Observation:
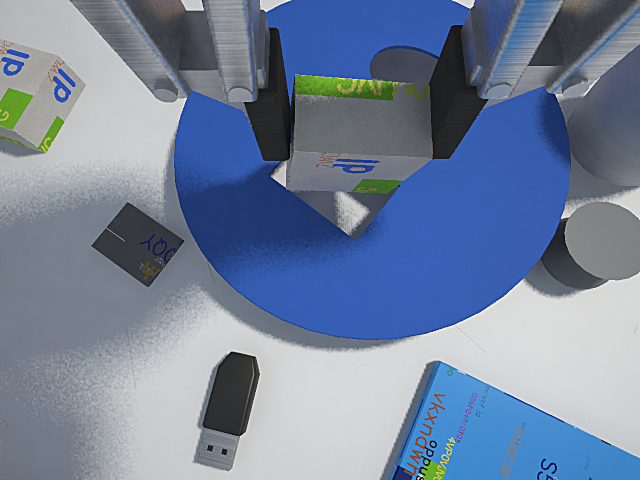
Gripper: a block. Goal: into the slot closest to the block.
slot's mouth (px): (333, 180)
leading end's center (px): (337, 163)
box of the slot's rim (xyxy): [267, 124, 400, 240]
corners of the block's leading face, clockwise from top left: (286, 133), (386, 138), (386, 193), (285, 189)
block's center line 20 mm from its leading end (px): (349, 143)
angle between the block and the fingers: 12.1°
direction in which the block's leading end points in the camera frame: [-0.13, 0.11, 0.98]
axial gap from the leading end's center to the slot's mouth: 13.8 mm
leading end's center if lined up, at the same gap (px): (332, 163)
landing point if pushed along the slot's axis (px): (337, 180)

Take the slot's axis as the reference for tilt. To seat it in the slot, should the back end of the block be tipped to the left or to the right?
left

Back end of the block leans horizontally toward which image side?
Right

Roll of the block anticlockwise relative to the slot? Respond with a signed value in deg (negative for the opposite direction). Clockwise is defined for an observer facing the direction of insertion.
39.3

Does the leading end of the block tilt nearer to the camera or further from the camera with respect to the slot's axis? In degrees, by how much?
further, 9.9°

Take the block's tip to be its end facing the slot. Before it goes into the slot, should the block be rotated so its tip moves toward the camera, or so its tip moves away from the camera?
It should be rotated so its tip moves toward the camera.

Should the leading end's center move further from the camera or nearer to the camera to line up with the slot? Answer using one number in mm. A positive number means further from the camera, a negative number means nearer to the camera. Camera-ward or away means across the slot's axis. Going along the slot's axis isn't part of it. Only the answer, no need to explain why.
0.2

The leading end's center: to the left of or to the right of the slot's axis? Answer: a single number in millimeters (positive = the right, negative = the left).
1.6

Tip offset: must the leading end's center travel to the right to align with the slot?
no
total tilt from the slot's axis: 14.3°
